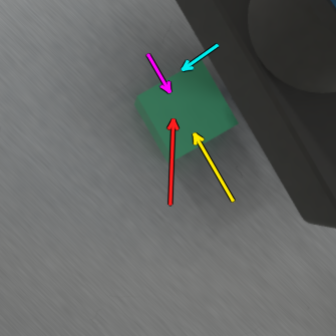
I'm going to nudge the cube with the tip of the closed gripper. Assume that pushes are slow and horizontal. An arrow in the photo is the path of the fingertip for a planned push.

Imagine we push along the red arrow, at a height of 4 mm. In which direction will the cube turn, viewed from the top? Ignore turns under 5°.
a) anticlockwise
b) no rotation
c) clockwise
c
